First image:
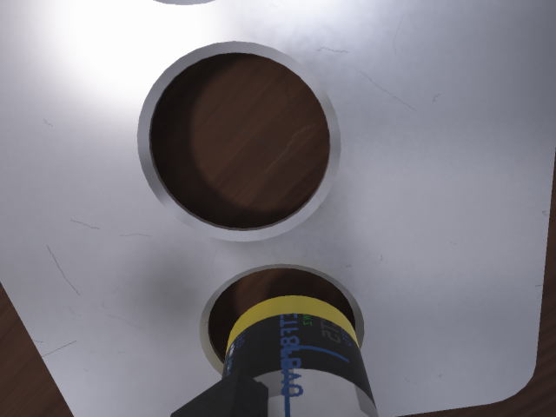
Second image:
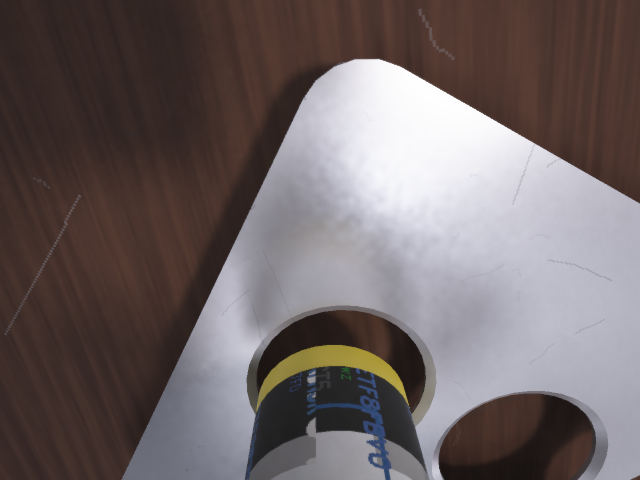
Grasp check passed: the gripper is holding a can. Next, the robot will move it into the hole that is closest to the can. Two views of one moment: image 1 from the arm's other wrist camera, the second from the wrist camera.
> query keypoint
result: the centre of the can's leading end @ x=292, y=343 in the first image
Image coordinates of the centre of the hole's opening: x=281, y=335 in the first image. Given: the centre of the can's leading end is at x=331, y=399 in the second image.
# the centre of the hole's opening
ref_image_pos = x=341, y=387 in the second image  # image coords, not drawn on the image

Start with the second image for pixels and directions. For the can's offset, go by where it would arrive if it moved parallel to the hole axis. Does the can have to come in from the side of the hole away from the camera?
Yes
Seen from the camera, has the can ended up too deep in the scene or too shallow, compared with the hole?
Too deep
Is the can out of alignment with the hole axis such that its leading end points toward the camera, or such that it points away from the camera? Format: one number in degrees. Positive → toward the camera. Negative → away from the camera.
0
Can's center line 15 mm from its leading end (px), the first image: x=294, y=392
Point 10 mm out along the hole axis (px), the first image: x=282, y=364
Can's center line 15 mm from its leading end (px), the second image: x=334, y=456
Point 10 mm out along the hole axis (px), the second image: x=344, y=421
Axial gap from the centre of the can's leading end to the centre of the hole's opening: 2.2 mm
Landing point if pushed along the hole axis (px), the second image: x=331, y=392
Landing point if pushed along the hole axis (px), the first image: x=291, y=337
